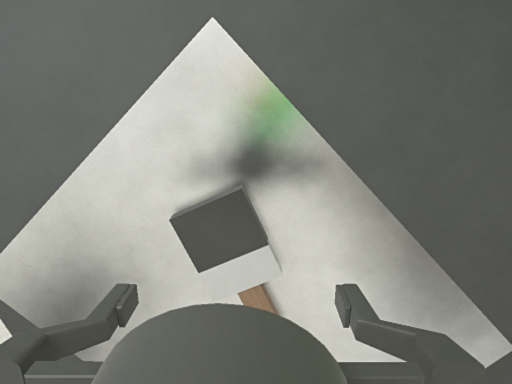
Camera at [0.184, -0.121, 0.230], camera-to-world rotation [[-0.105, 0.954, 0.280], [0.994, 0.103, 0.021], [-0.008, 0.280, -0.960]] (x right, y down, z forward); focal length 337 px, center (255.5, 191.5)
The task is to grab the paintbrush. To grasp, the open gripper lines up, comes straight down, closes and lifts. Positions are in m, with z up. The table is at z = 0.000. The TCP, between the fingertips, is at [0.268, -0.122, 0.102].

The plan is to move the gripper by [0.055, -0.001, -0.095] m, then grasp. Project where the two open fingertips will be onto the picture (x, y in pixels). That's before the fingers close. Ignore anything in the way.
[179, 285] and [292, 285]

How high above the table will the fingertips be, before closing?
0.007 m

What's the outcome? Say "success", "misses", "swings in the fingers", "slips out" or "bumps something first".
success

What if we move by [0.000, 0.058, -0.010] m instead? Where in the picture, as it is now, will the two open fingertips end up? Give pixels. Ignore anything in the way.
[271, 293] and [455, 293]
